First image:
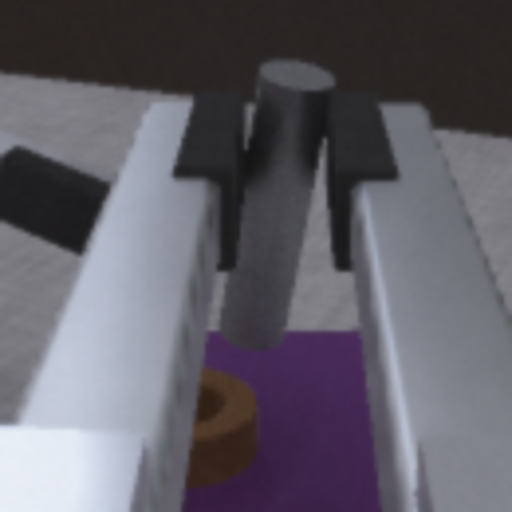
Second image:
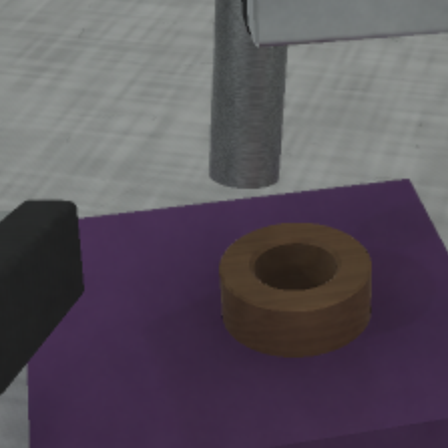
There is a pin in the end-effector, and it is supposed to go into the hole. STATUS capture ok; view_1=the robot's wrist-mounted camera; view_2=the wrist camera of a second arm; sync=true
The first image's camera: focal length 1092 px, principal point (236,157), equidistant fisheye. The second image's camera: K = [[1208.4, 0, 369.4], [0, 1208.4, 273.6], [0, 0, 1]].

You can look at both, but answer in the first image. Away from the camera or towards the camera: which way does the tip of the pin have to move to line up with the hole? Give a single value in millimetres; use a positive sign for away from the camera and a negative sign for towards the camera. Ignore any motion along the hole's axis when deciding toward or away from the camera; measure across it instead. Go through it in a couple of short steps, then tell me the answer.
The first image: tip at (251,330), hole at (184,401)
The second image: tip at (244,175), hole at (295,263)
Let g be the gap along the axis, d the offset away from the first image's camera, and s the offset to the right in the first image
s ≈ 11.0 mm
In the first image it looks 11.0 mm out along the axis: 0.85 g + 0.52 d - 0.02 s = 11.0
In the second image it looks -7.5 mm across the axis (right is positive): -0.98 d - 0.2 s = -7.5
Solving: g = 9.9 mm, d = 5.4 mm
Answer: -5.4
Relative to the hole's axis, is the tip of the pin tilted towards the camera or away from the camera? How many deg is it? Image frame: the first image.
7 degrees away
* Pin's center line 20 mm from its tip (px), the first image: (270,223)
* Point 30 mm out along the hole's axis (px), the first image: (179,229)
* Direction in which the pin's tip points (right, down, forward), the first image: [-0.14, 0.89, 0.43]
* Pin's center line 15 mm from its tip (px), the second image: (249,81)
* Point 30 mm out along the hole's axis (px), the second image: (290,85)
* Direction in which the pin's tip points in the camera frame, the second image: [-0.09, 0.90, 0.43]
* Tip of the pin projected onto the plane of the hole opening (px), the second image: (247,229)
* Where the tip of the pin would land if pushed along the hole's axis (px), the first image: (251,383)
